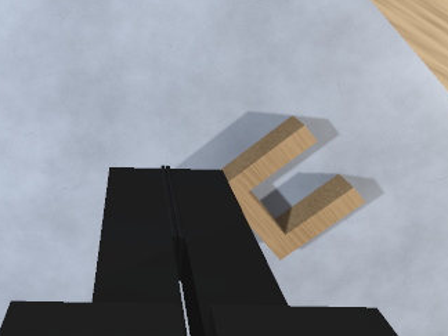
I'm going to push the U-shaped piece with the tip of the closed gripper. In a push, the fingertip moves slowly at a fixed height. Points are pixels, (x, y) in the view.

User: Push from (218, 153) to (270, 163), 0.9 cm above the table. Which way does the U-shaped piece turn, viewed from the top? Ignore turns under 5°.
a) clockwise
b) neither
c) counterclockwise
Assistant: a
